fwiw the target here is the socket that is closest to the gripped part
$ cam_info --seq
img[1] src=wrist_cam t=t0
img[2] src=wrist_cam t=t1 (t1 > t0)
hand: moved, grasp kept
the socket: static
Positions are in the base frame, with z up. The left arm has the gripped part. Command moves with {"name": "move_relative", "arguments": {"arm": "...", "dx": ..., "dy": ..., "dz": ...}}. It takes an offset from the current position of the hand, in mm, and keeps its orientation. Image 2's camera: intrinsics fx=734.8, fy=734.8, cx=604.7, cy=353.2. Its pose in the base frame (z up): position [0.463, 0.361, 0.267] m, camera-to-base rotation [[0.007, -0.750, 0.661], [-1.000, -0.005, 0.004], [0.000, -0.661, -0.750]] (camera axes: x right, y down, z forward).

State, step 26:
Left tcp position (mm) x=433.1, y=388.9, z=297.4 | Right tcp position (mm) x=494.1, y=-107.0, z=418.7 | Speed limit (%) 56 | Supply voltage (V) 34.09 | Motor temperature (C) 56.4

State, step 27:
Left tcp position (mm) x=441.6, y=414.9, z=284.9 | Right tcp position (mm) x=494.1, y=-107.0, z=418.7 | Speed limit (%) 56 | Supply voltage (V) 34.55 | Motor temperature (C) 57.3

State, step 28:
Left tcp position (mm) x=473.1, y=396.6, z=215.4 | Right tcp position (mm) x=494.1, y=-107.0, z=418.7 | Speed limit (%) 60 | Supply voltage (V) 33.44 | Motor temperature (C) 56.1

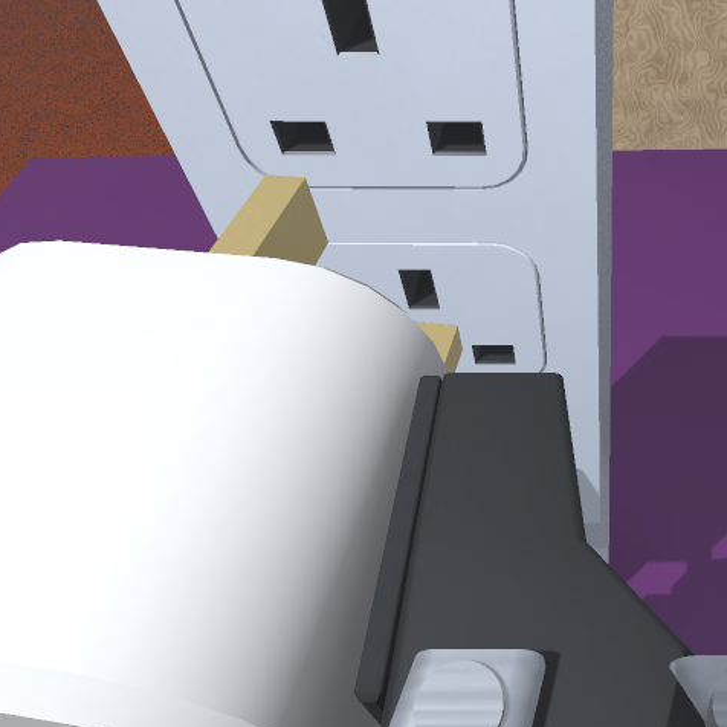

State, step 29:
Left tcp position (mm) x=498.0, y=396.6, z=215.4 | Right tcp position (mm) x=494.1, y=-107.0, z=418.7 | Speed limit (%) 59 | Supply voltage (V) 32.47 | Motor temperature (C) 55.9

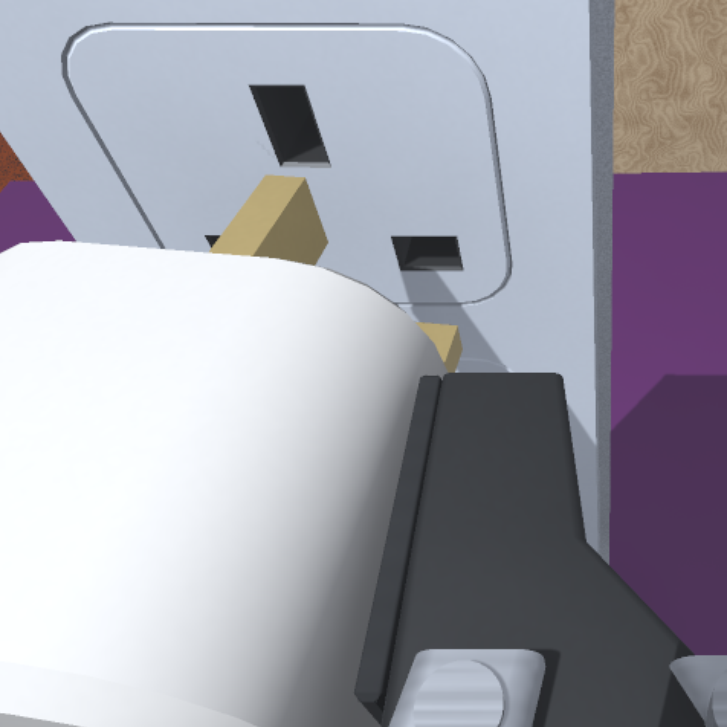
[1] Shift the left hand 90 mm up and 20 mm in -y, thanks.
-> {"name": "move_relative", "arguments": {"arm": "left", "dx": 0.0, "dy": -20.0, "dz": 90.0}}
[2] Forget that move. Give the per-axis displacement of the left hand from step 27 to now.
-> x=56.4, y=-18.3, z=-69.5
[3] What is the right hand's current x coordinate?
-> 494.1
